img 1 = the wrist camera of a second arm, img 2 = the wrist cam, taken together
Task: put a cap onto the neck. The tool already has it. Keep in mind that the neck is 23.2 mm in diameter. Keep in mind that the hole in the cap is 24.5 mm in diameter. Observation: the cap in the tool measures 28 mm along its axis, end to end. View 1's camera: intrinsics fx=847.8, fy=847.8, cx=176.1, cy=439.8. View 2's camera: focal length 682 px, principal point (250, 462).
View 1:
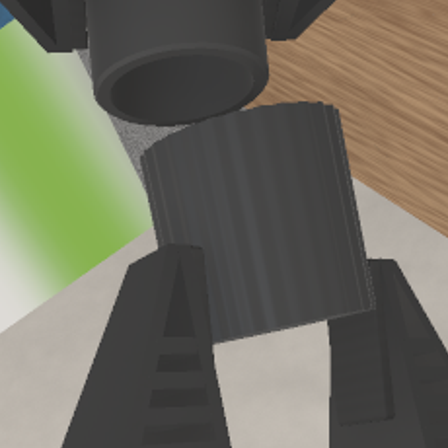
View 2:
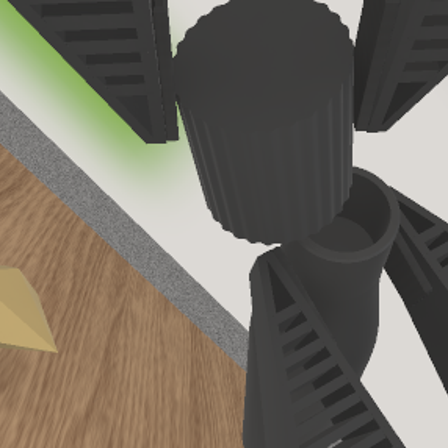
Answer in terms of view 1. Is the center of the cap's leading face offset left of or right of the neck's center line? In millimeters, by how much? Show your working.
Leading end at (238, 139), neck at (181, 91)
Gap along the axis ≈ 2.6 mm
Pushed straight on, it lands at (236, 121)
Its miss has a component of 51.4 px right
Scale that way ≈ 7.23 px/mm
Offset = 51.4 / 7.23 = 7.1 mm
=> Right, 7.1 mm

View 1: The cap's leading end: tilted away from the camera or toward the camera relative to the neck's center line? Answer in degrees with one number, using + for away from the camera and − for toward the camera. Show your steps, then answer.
If it were straight, the cap would be seen about 69° from end-on
It's seen about 77° from end-on
Its rear end leans 77 - 69 = 8° away from the camera, so its leading end points toward the camera
=> -8

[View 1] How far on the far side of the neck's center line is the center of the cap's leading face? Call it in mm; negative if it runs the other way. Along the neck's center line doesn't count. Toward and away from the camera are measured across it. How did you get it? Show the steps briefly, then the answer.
View 1: leading end at (238, 139), neck at (181, 91)
View 2: leading end at (277, 182), neck at (343, 211)
Let g be the gap along the axis, d the offset away from view 1's camera, and s the offset to the right in view 1
s ≈ 7.1 mm
In view 1 it looks 7.3 mm out along the axis: 0.91 g + 0.41 d - 0.01 s = 7.3
In view 2 it looks -14.1 mm across the axis (right is positive): -0.83 d - 0.56 s = -14.1
Solving: g = 2.6 mm, d = 12.2 mm
=> 12.2

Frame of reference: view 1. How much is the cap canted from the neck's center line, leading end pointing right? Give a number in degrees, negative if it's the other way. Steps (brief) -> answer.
Leading end at (238, 139)
20 mm back along its center line: (265, 275)
If it were straight, that would be at (251, 274)
The difference has a component of 14.3 px right
At about 6.89 px/mm, that's 14.3 / 6.89 = 2.1 mm
Its rear end leans asin(2.1 / 20) = 6° that way, so its leading end points left
=> -6
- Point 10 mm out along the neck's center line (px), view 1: (188, 165)
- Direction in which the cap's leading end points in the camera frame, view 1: [-0.21, -0.97, -0.08]
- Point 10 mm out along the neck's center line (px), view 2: (352, 176)
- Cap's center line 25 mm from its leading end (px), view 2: (262, 76)
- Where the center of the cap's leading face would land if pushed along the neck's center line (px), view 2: (276, 190)

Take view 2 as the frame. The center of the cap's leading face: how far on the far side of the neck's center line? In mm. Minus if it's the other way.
2.0

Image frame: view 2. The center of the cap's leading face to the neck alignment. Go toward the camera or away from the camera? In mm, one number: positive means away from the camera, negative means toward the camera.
-2.0
